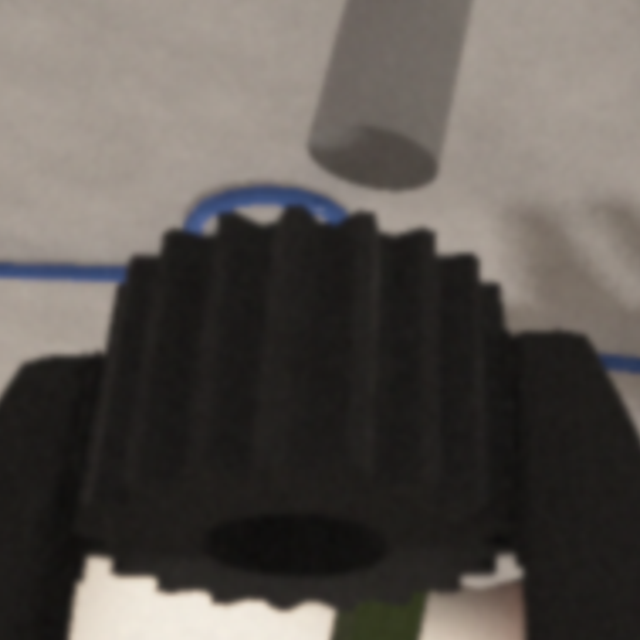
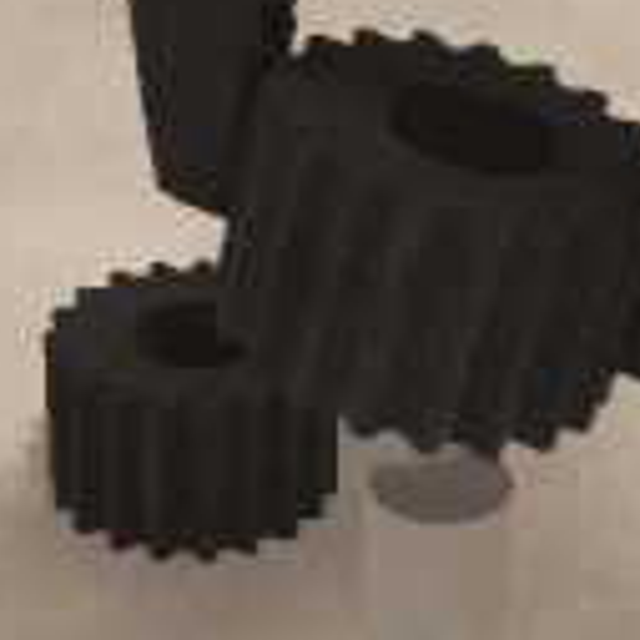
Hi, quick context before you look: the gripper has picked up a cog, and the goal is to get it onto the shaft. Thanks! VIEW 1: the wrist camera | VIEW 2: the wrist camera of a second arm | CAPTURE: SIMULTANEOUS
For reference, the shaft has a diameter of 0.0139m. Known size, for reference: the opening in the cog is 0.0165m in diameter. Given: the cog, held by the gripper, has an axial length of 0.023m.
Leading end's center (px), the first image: [312, 310]
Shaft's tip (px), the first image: [372, 159]
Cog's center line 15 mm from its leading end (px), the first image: [302, 460]
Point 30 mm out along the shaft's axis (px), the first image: [303, 449]
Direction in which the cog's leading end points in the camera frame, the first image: [0.00, -0.77, 0.64]
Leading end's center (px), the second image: [410, 342]
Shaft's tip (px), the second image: [440, 482]
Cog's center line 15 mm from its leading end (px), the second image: [450, 202]
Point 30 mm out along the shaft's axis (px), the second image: [451, 208]
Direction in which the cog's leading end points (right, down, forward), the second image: [-0.28, 0.83, 0.49]
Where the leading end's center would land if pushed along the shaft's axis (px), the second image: [405, 486]
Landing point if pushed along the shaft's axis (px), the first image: [348, 165]
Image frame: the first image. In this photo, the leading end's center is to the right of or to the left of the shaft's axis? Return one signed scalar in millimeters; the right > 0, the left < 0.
-2.2
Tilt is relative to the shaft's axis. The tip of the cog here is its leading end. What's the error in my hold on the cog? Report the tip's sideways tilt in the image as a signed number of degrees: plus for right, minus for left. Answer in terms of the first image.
-9°
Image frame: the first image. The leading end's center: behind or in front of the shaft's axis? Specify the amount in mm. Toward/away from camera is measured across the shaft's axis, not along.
Behind, 2.6 mm
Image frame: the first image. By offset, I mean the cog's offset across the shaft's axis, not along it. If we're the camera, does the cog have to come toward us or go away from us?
toward us
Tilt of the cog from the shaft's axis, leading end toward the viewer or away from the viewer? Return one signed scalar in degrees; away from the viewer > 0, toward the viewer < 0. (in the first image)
8
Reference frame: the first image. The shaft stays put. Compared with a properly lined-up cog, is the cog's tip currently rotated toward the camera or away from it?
The tip is rotated 8° away from the camera.
